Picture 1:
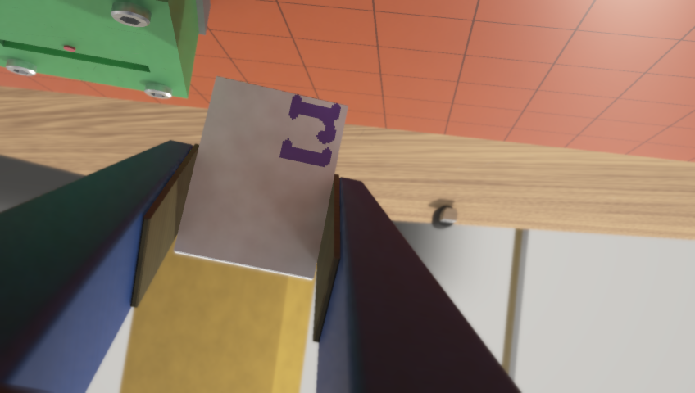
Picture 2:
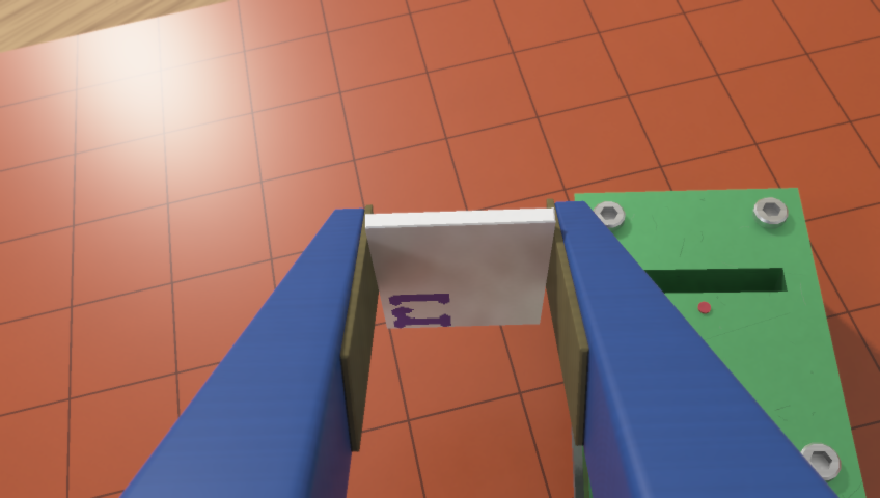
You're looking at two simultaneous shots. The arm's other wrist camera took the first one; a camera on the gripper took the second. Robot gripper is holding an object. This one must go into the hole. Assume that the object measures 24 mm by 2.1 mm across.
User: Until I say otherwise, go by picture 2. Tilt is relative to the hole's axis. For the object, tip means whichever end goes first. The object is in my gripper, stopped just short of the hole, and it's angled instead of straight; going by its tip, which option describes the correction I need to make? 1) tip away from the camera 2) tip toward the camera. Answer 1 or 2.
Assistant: 2
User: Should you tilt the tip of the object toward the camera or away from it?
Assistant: toward
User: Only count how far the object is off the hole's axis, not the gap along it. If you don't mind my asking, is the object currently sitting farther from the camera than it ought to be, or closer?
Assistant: closer
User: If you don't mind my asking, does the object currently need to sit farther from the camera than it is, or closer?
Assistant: farther
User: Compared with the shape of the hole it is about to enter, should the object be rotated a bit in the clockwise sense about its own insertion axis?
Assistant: Yes
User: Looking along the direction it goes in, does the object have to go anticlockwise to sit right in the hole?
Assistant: No
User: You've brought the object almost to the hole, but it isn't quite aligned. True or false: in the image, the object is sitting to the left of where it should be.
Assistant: True
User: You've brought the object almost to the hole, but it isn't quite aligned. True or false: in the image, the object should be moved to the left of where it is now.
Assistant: False
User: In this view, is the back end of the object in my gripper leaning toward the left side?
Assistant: No
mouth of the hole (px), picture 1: (75, 56)
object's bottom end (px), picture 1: (282, 92)
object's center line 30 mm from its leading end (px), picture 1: (246, 254)
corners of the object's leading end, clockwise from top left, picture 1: (216, 75), (348, 105), (346, 108), (217, 79)
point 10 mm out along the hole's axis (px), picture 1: (65, 108)
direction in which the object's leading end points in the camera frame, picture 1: [0.18, -0.96, 0.21]
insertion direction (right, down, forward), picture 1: [0.13, -0.98, 0.14]
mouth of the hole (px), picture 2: (700, 280)
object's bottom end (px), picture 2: (463, 320)
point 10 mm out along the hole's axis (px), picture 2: (710, 247)
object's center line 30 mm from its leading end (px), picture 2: (460, 225)
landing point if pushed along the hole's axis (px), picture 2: (464, 326)
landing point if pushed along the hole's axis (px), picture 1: (284, 81)
